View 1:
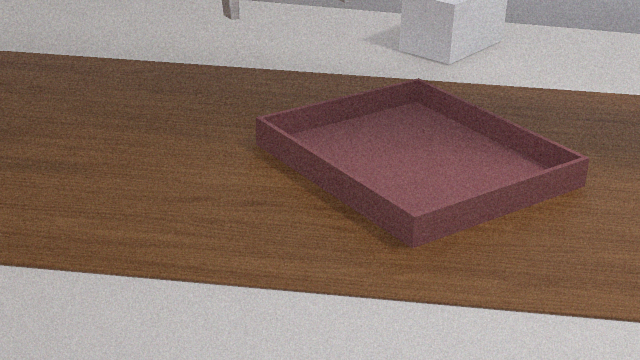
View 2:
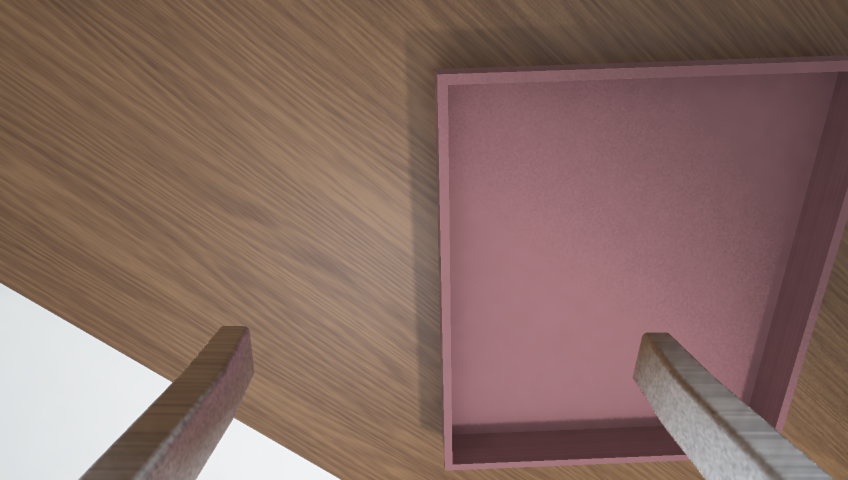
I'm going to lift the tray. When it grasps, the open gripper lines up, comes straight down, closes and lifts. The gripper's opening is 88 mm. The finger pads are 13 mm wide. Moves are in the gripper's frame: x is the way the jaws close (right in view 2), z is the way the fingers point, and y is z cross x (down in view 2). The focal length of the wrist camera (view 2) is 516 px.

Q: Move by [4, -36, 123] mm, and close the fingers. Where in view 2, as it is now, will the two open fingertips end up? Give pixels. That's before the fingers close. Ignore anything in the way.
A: [336, 106] and [544, 113]

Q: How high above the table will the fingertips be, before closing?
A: 7 mm

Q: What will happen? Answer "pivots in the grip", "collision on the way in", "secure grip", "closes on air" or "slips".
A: secure grip

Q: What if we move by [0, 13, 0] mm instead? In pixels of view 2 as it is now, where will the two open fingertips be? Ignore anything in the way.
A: [257, 395] and [626, 399]

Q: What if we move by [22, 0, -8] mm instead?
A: [346, 376] and [752, 380]

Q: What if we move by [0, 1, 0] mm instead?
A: [252, 356] and [637, 361]

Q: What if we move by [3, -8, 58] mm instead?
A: [311, 225] and [581, 231]
